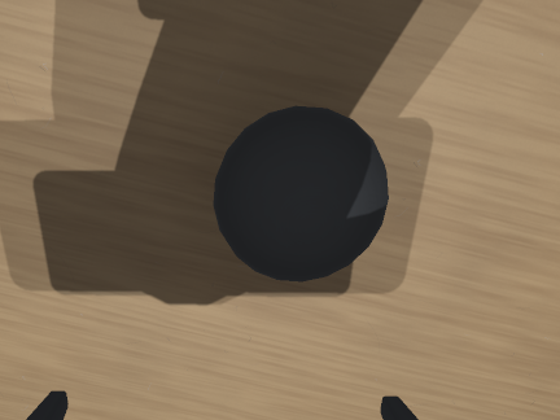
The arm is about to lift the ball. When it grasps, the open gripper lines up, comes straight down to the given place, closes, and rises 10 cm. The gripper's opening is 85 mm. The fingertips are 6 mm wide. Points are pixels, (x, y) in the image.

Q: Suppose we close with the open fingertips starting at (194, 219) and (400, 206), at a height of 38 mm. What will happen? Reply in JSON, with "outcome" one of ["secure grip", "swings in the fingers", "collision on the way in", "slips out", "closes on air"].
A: {"outcome": "secure grip"}
